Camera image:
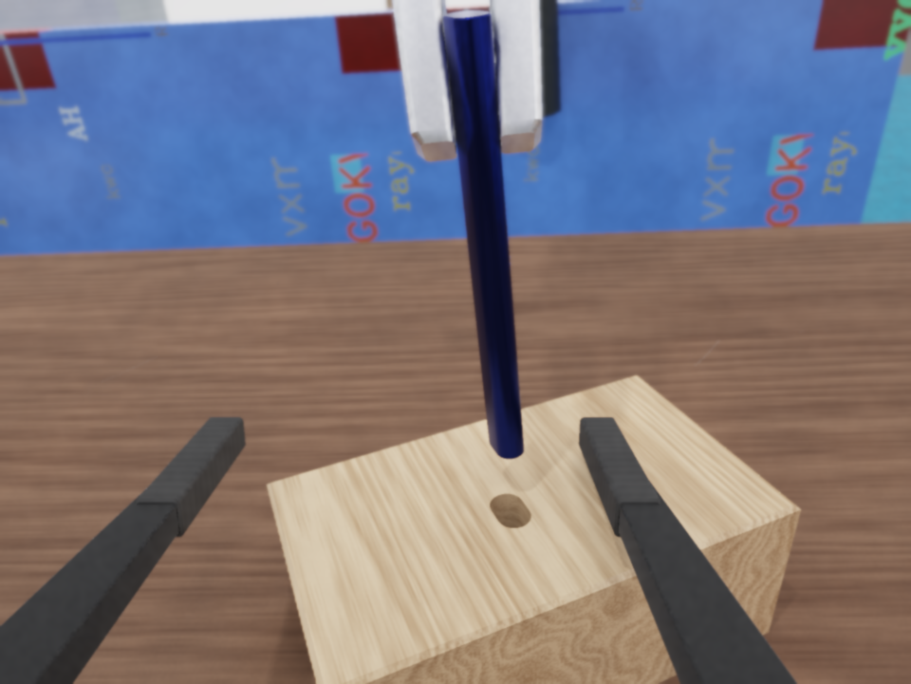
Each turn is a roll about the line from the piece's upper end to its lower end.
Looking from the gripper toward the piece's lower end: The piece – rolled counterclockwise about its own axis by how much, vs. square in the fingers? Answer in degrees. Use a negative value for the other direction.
24

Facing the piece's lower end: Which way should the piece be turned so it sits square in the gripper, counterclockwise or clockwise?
counterclockwise

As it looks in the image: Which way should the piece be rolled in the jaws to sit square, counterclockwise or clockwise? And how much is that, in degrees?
clockwise, 24°
